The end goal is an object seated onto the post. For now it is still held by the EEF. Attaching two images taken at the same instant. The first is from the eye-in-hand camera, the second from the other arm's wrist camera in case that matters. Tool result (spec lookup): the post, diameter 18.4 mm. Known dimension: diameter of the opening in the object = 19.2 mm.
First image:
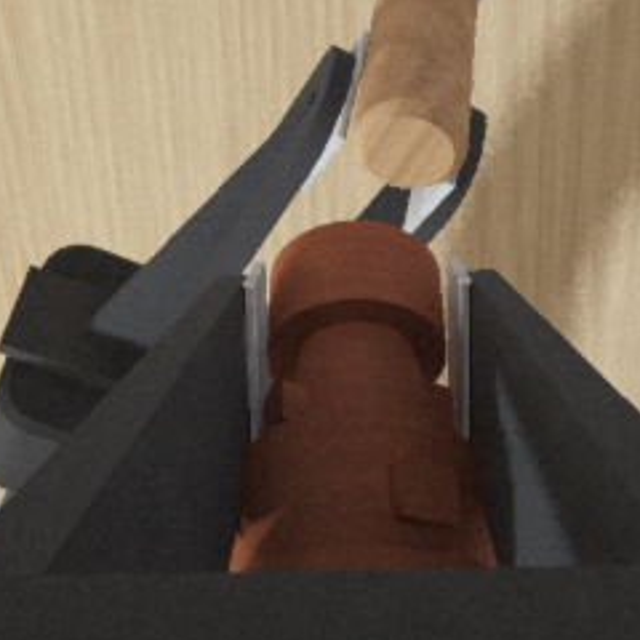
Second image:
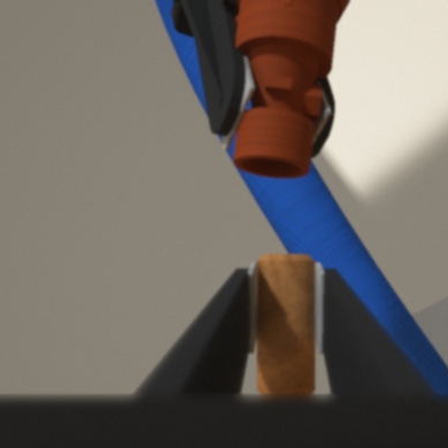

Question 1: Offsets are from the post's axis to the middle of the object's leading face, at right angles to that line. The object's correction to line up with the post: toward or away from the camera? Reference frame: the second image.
Away
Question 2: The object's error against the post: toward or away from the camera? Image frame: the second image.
Toward
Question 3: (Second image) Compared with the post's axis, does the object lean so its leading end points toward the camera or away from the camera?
Toward
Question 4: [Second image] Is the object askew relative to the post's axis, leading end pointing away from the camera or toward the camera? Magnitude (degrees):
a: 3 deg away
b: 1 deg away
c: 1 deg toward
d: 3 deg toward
d
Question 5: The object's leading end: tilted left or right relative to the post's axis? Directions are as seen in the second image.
Left
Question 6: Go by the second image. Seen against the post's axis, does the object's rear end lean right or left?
Right
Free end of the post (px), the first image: [408, 153]
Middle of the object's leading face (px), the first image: [355, 279]
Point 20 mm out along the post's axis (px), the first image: [397, 245]
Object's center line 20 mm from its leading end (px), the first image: [357, 392]
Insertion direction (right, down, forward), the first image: [0.11, -0.74, 0.66]
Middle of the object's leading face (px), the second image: [271, 168]
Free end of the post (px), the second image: [286, 254]
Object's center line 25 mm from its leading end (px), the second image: [280, 90]
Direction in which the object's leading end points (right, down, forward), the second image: [-0.11, 0.99, -0.06]
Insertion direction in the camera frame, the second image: [0.00, 1.00, -0.01]
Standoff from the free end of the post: 27 mm
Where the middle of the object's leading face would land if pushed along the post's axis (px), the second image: [271, 254]
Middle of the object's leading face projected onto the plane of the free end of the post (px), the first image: [373, 154]
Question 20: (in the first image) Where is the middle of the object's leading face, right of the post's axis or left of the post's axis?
Left
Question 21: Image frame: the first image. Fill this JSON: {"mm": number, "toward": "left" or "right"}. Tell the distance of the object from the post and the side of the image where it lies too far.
{"mm": 5, "toward": "left"}
